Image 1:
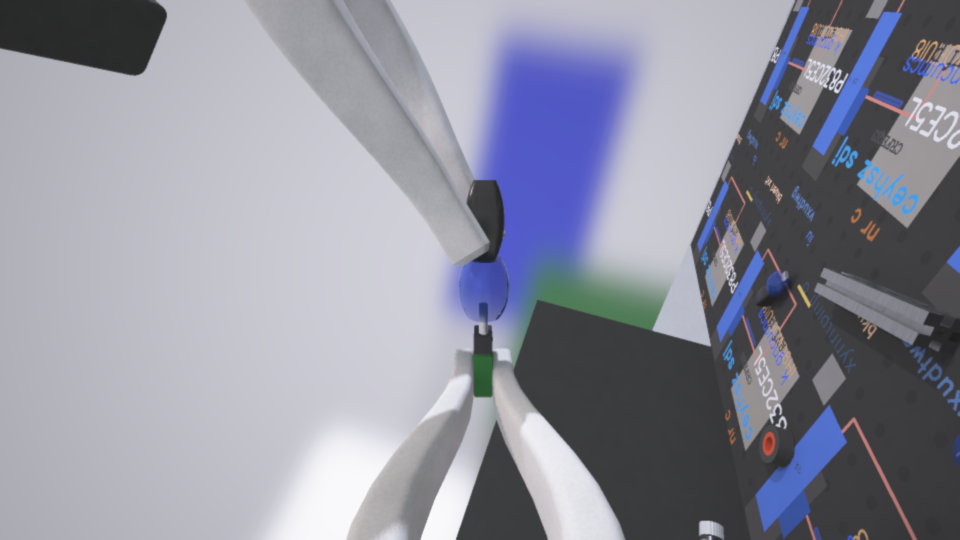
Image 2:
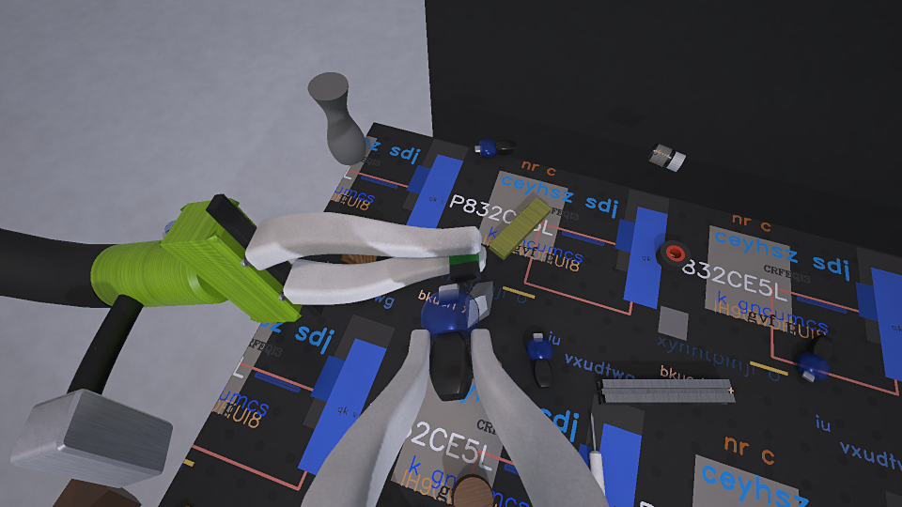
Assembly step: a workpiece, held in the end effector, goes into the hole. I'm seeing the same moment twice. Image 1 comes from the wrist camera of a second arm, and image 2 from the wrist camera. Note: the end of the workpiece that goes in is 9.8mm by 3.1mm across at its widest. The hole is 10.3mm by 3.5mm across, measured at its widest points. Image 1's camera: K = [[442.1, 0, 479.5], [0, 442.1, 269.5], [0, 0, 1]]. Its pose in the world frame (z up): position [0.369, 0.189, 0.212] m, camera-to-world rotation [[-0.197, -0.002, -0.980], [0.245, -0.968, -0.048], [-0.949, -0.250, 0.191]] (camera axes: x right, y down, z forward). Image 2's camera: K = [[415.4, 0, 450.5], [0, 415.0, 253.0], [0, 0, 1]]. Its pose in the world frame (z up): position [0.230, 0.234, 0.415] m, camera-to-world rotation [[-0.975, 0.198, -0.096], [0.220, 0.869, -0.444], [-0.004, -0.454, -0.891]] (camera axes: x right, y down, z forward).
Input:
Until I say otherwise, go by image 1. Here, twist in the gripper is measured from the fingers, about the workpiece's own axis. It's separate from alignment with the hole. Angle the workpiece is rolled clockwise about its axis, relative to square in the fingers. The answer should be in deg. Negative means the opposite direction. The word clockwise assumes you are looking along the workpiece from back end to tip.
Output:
-14.5
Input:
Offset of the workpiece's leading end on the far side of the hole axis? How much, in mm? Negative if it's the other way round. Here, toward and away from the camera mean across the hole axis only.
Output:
-8.0
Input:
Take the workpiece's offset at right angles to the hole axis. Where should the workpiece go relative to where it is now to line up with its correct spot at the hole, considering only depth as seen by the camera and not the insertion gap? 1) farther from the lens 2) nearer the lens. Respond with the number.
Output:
1
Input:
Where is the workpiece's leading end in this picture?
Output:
(483, 329)
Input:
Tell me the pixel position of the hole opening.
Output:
(483, 330)
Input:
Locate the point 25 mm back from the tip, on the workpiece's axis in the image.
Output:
(484, 260)
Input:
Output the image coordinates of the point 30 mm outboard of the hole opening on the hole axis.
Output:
(483, 250)
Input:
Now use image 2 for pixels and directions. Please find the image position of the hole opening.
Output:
(465, 278)
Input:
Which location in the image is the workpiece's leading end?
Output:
(449, 286)
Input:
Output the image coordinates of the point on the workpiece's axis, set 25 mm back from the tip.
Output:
(450, 335)
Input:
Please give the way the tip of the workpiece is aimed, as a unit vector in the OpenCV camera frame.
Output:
[-0.03, -0.78, 0.62]
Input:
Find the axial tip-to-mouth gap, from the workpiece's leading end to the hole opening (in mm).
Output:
2.9
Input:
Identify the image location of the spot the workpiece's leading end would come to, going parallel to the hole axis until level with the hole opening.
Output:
(448, 281)
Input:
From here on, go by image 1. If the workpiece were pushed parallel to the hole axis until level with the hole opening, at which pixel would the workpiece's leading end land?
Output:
(483, 337)
